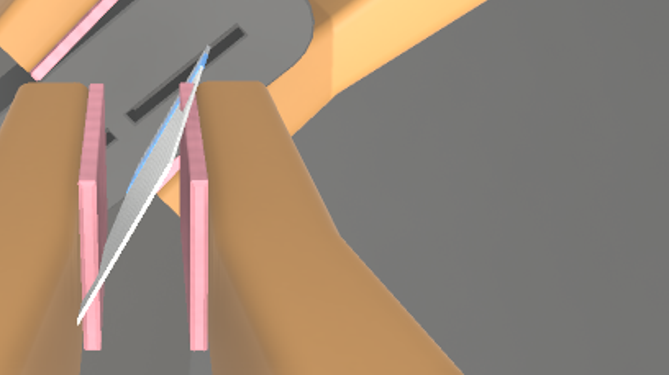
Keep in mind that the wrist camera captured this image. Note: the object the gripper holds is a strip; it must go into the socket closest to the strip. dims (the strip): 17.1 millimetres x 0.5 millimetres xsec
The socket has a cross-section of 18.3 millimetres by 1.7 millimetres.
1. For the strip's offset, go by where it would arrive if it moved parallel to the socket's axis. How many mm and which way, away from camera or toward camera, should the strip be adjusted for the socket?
1.4 mm toward the camera.
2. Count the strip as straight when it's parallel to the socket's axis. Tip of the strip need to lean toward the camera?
Yes
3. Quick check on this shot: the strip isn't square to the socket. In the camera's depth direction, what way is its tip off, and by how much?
Away from the camera, 10°
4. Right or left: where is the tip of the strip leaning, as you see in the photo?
right
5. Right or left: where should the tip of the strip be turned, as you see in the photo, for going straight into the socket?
left
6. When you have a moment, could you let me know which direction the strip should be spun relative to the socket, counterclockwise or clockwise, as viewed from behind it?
Clockwise
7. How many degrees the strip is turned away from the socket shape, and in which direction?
20° counterclockwise
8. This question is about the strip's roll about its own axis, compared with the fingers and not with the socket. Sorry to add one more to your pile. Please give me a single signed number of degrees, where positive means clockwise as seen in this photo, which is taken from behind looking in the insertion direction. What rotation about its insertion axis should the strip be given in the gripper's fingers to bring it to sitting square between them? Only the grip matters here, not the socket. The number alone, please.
-30
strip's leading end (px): (174, 105)
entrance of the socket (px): (184, 75)
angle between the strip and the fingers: 12°
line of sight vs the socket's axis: 24°
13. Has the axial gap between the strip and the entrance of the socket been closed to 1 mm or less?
no
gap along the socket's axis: 5.4 mm
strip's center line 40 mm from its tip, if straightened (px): (194, 325)
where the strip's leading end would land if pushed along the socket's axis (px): (172, 87)
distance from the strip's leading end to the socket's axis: 2.2 mm
